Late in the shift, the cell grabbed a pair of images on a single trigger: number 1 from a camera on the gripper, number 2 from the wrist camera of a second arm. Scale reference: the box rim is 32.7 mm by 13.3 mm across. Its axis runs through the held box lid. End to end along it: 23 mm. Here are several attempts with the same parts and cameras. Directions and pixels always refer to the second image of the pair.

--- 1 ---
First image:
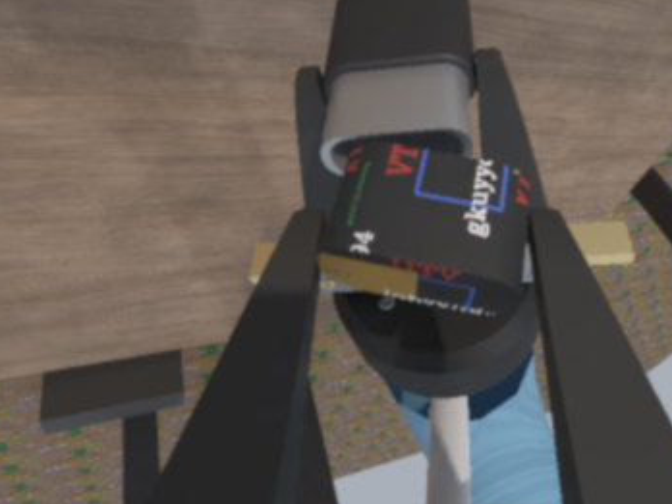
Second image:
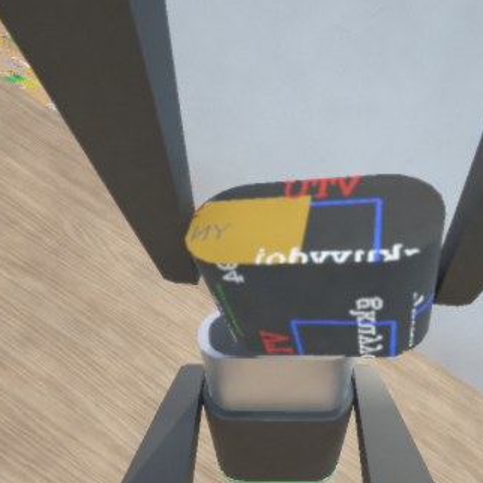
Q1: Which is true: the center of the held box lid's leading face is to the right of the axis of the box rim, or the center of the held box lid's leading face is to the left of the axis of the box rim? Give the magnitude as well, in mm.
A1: right, 8.7 mm
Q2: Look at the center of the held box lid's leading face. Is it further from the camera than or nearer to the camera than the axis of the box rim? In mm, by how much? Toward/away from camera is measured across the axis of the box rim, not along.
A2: nearer, 0.4 mm
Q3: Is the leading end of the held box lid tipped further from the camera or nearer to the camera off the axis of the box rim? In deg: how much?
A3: further, 5 degrees
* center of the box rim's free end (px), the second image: (278, 332)

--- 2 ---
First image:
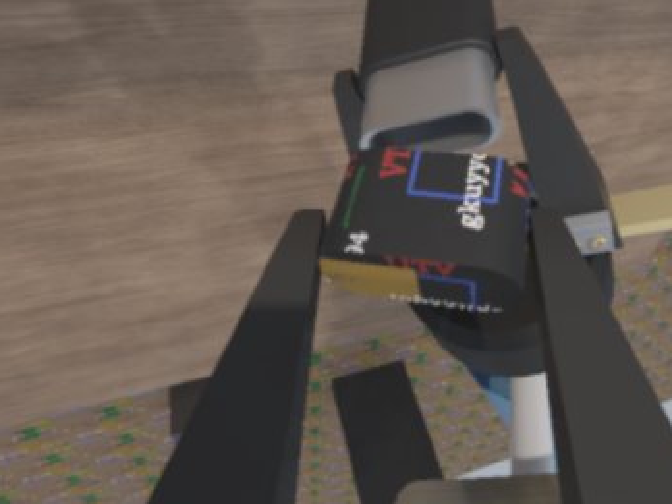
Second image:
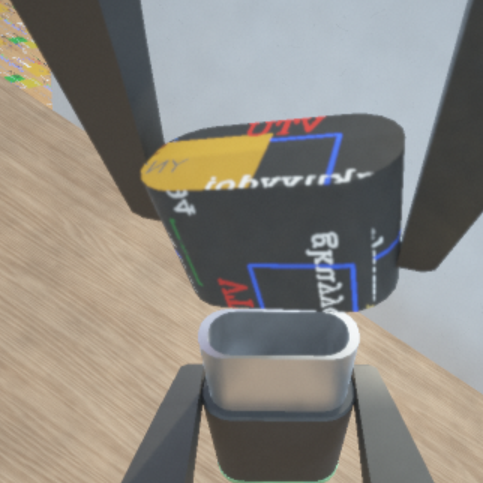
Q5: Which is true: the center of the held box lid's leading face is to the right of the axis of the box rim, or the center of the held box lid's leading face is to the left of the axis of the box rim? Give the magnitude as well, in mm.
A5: right, 2.2 mm
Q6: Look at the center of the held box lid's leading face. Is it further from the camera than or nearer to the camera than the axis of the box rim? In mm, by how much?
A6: further, 2.5 mm
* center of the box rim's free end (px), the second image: (278, 332)

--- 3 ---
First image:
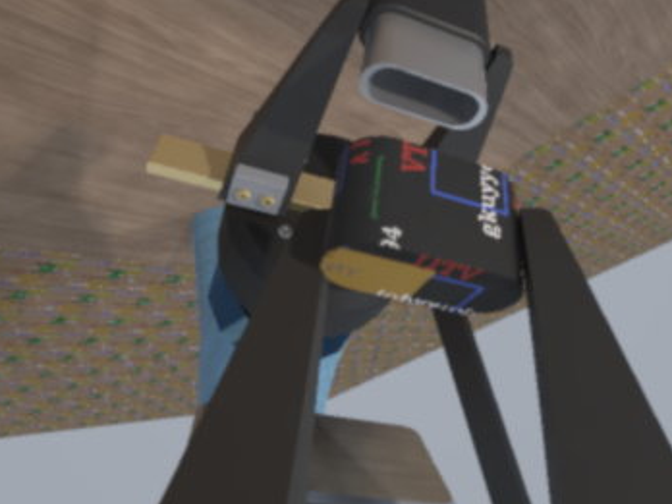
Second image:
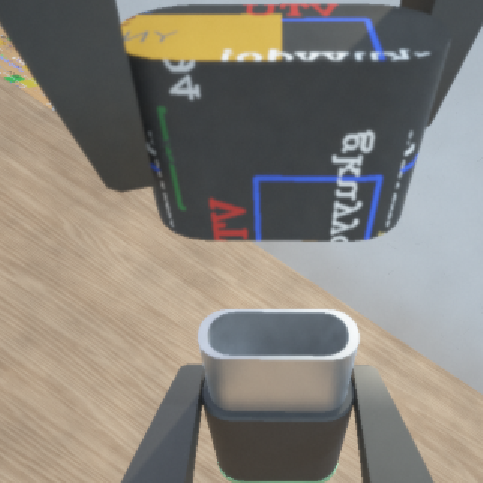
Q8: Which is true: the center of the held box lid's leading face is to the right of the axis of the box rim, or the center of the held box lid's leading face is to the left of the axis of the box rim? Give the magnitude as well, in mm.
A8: right, 0.1 mm
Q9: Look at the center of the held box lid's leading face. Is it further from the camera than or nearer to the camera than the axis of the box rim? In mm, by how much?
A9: further, 3.2 mm
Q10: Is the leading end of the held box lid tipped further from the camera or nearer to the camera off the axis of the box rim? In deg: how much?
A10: further, 3 degrees
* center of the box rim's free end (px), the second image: (278, 332)

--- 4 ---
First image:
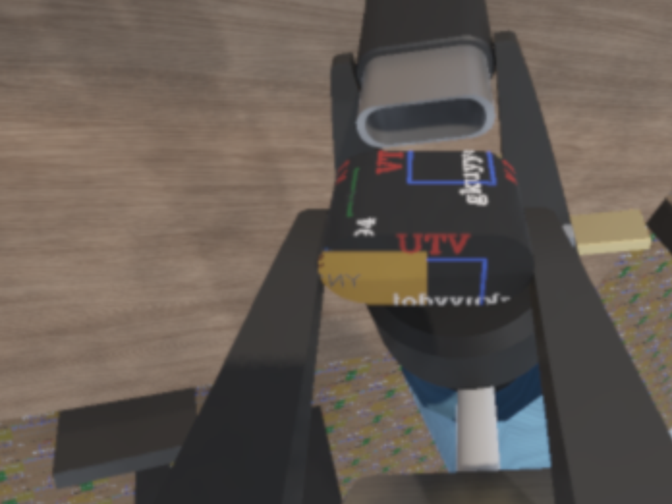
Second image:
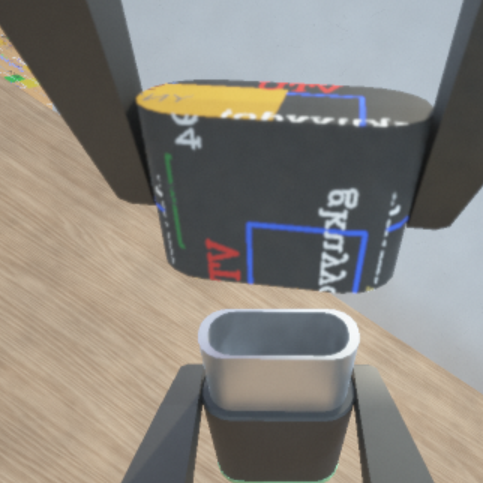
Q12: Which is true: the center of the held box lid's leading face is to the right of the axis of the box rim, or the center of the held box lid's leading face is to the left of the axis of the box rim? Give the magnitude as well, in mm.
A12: 0.0 mm
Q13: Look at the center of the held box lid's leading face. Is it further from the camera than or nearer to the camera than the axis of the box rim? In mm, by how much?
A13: 0.0 mm
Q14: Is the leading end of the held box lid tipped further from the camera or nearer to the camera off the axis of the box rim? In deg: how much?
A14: nearer, 7 degrees
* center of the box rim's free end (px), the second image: (278, 332)
